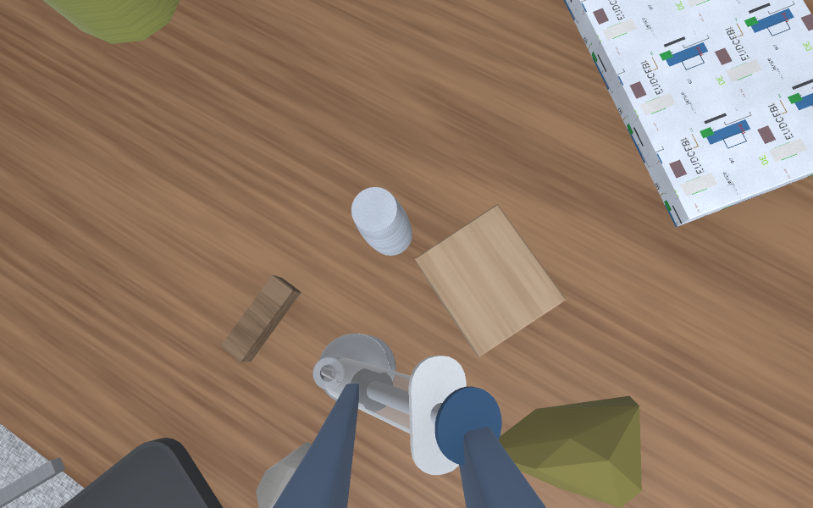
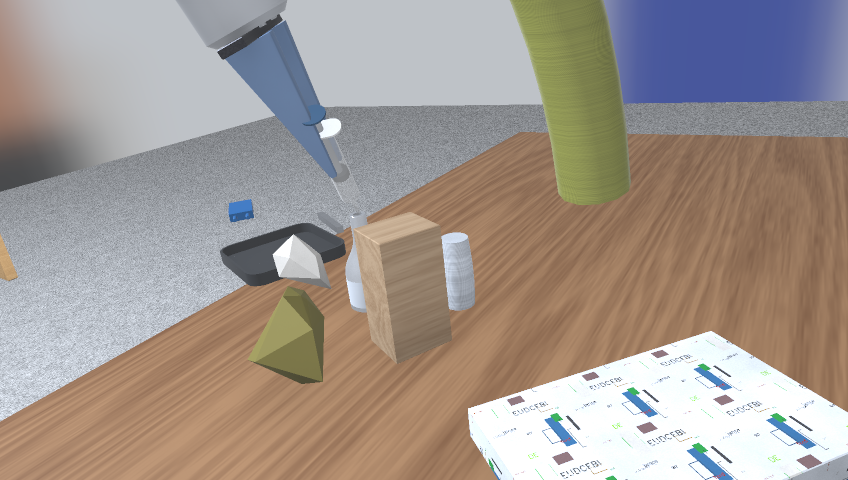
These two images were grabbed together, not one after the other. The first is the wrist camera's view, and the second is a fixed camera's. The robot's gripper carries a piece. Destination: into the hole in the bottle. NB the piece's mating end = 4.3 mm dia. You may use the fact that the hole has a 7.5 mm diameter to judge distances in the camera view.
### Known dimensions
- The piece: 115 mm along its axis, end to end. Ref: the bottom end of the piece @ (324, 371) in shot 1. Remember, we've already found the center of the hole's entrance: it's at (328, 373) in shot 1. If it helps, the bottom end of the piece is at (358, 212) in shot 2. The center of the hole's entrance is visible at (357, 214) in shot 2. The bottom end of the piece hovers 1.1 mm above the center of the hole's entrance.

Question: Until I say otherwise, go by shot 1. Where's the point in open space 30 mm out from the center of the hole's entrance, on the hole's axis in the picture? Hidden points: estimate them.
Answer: (308, 376)
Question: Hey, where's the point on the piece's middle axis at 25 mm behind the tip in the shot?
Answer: (344, 378)
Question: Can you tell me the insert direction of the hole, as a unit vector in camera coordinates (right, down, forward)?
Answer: [0.11, 0.17, 0.98]
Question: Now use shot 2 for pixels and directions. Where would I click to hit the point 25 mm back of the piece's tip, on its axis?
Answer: (349, 194)
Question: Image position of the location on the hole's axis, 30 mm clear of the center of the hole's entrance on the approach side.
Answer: (352, 180)
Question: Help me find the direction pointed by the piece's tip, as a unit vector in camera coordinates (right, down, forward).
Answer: [0.19, 0.55, 0.81]
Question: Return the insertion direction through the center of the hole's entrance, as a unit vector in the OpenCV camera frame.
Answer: [0.11, 0.92, 0.37]
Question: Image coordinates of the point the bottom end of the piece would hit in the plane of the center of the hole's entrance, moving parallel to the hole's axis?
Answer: (358, 213)
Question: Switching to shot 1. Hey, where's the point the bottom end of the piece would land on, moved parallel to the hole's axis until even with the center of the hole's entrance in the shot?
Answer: (325, 371)
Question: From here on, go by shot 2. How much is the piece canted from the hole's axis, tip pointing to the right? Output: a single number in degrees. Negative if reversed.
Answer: 10.5
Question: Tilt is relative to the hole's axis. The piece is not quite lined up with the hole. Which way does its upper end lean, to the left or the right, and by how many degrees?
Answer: To the left, 10.5°
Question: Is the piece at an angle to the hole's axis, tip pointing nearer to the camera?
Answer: no
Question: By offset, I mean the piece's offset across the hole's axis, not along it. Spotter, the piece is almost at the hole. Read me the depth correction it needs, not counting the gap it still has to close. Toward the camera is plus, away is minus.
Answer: +1.2 mm
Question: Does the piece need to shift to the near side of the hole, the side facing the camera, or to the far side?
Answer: near
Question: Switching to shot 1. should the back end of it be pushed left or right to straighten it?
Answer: left
